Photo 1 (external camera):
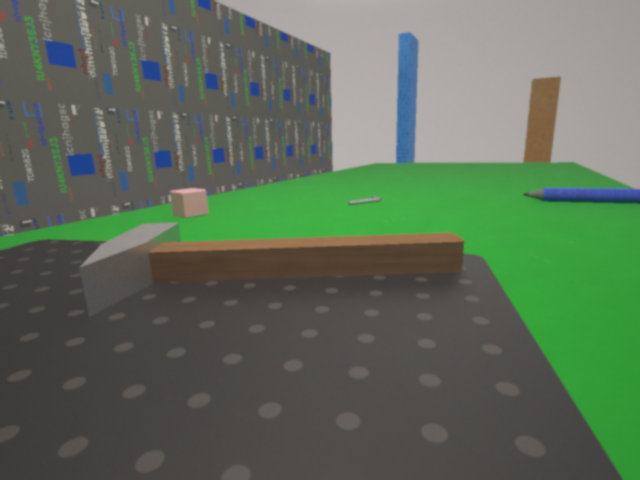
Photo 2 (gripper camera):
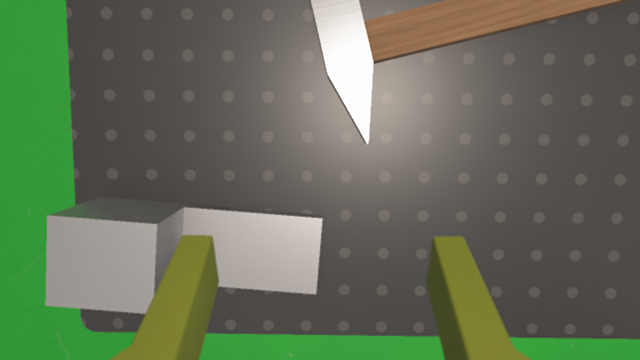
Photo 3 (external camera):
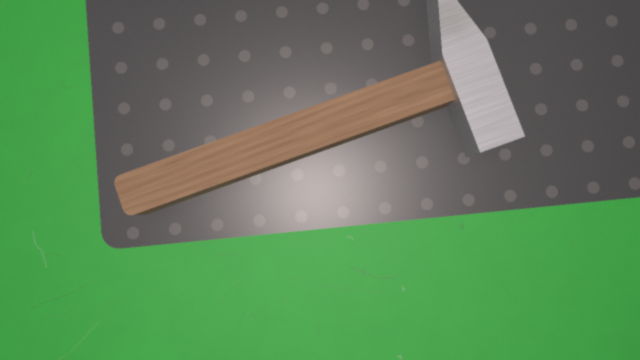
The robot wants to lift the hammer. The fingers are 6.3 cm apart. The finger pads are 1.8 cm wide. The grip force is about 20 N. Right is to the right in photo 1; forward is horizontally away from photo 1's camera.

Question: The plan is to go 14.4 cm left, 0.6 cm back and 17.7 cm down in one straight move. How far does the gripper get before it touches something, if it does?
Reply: About 13.8 cm
